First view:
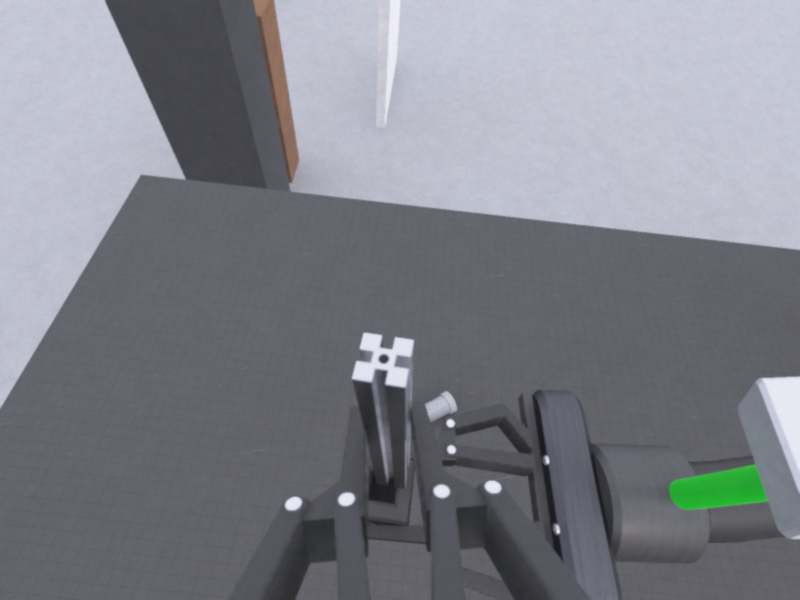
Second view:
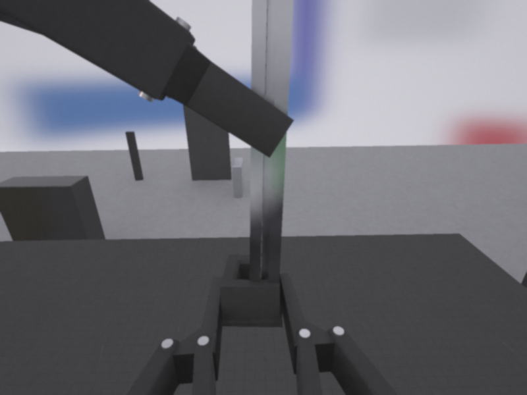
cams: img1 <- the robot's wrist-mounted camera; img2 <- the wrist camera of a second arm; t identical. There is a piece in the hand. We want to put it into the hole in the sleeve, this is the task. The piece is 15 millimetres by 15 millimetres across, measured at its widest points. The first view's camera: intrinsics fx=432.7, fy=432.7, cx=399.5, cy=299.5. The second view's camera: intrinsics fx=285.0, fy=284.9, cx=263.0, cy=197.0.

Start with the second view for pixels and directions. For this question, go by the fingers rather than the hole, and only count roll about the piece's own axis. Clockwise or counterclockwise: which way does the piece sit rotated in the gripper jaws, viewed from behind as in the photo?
Clockwise

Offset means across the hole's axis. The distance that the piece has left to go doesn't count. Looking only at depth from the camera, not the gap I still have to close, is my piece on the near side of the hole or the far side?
It's on the near side.

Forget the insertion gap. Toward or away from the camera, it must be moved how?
Away from the camera

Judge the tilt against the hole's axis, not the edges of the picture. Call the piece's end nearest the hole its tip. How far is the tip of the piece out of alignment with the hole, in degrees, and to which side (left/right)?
2 degrees, left

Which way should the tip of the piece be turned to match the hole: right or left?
Right

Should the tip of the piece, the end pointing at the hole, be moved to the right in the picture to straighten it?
Yes

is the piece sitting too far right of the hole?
yes

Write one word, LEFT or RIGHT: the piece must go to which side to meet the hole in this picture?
LEFT

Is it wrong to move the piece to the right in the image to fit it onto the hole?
Yes
